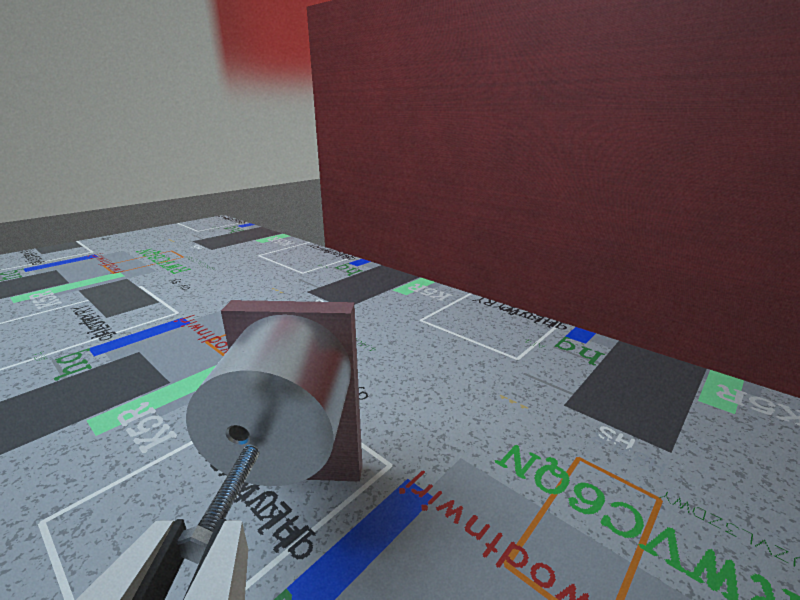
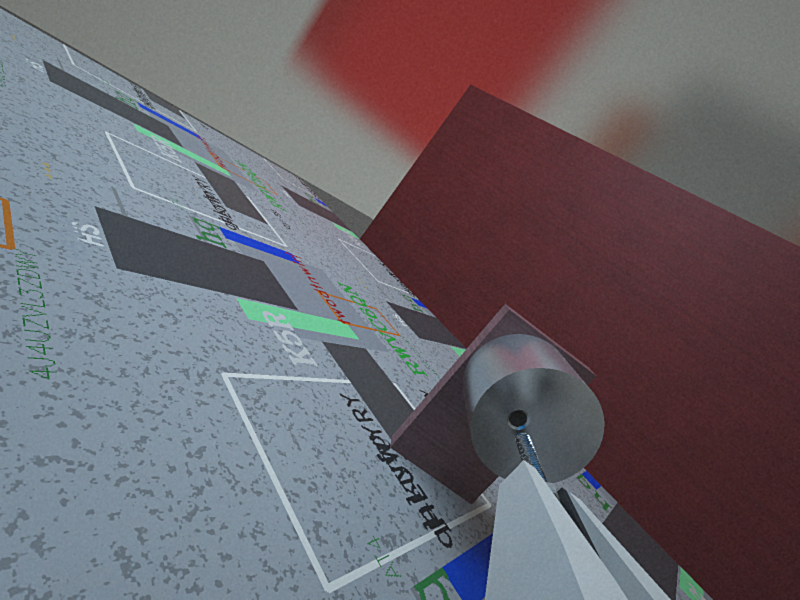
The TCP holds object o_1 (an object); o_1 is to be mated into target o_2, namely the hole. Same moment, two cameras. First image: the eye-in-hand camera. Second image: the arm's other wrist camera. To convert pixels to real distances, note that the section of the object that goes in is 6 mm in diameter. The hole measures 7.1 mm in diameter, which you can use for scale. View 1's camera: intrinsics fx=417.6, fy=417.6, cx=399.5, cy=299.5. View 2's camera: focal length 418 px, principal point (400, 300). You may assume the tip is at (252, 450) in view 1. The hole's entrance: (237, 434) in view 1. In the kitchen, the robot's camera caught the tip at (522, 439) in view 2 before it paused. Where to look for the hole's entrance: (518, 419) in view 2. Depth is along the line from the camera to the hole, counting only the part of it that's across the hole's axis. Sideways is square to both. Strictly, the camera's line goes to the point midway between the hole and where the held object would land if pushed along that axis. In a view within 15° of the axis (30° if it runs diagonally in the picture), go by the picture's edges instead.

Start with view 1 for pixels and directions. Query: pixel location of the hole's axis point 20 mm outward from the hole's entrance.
(211, 481)
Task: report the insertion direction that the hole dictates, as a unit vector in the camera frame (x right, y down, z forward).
[0.04, -0.41, 0.91]
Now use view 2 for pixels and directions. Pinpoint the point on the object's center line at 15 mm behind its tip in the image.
(530, 461)
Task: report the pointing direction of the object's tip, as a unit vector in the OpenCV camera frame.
[0.11, -0.20, 0.97]
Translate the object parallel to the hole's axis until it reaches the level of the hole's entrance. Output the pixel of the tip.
(521, 435)
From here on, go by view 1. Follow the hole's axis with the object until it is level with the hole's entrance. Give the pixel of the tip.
(254, 445)
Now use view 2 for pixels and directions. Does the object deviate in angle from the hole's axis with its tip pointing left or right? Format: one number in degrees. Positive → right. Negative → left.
1.4
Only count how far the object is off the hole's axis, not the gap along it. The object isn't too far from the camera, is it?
Yes, it is.
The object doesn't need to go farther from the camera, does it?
No, it doesn't.
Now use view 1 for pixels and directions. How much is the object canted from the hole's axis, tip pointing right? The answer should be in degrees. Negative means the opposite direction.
2.8
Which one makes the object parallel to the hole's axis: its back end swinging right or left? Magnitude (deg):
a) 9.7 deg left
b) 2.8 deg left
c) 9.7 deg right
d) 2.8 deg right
d
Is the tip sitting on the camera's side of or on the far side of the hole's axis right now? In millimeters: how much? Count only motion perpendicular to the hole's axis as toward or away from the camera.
far side, 1.3 mm
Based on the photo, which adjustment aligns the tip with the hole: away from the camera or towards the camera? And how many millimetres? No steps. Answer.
towards, 1.3 mm
